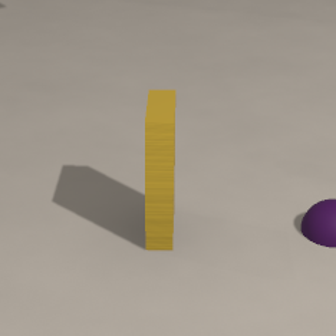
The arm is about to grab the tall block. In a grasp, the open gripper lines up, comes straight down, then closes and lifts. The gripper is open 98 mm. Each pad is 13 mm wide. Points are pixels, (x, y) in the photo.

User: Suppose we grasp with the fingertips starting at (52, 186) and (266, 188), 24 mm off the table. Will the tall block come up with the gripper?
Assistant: Yes.
